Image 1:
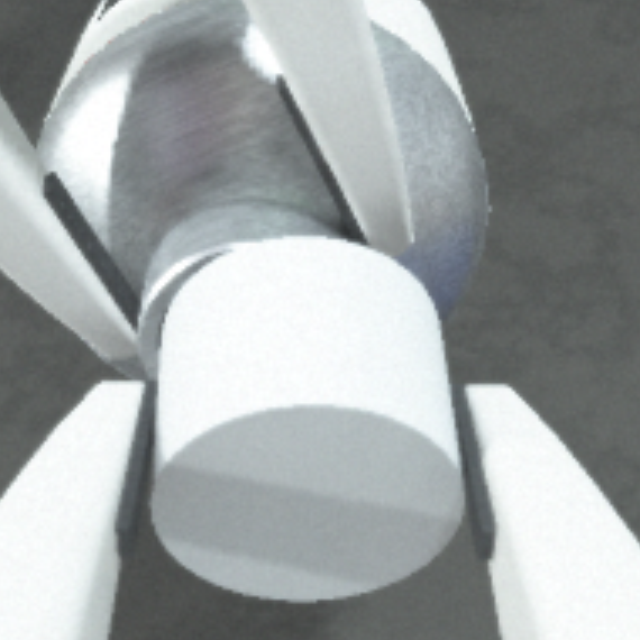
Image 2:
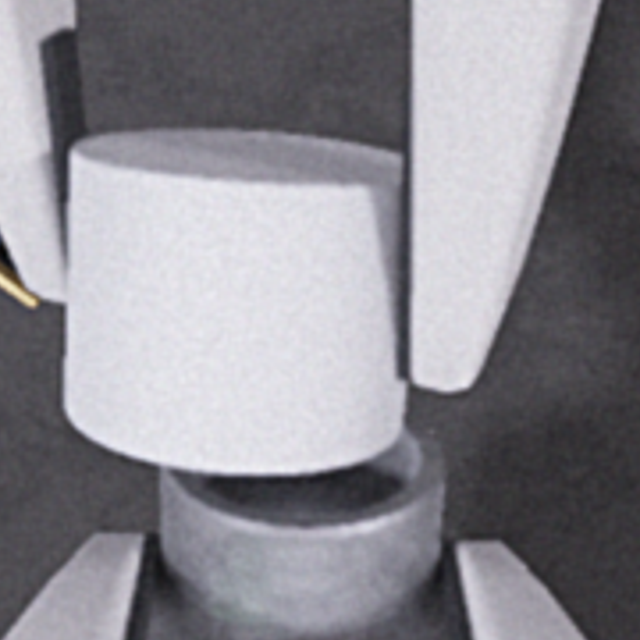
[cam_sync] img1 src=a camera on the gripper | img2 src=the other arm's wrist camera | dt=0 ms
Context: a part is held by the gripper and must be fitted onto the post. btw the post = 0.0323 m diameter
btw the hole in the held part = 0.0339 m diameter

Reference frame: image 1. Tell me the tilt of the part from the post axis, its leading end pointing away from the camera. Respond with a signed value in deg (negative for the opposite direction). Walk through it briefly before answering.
Leading end at (301, 343)
20 mm back along its center line: (305, 459)
If it were straight, that would be at (303, 436)
The difference has a component of 24.6 px further from the camera
At about 6.63 px/mm, that's 24.6 / 6.63 = 3.7 mm
Its rear end leans asin(3.7 / 20) = 11° that way, so its leading end points nearer to the camera
Answer: -11

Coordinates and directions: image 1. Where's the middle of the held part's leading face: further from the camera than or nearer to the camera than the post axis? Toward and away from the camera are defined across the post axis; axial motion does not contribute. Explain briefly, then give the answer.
Image 1: leading end at (301, 343), post at (253, 347)
Image 2: leading end at (234, 409), post at (303, 449)
Let g be the gap along the axis, d the offset away from image 1's camera, and s the offset to the right in image 1
s ≈ 6.4 mm
In image 1 it looks -0.7 mm out along the axis: 0.55 g + 0.84 d - 0.03 s = -0.7
In image 2 it looks 4.2 mm out along the axis: 0.85 g + 0.48 d + 0.21 s = 4.2
Solving: g = 5.9 mm, d = -4.5 mm
Answer: Nearer

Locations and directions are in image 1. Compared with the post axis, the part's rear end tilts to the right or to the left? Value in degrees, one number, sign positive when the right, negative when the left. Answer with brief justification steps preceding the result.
Leading end at (301, 343)
20 mm back along its center line: (305, 459)
If it were straight, that would be at (303, 436)
The difference has a component of 3.2 px to the right
At about 8.4 px/mm, that's 3.2 / 8.4 = 0.4 mm
Its rear end leans asin(0.4 / 20) = 1° that way, so its leading end points to the left
Answer: 1
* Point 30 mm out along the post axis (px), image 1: (248, 487)
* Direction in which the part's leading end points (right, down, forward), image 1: [-0.01, -0.78, 0.62]
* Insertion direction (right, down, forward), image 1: [0.00, -0.65, 0.76]
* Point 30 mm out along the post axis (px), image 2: (310, 198)
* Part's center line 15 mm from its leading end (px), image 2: (243, 276)
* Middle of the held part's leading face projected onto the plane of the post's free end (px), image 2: (234, 454)
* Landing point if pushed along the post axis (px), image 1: (300, 320)
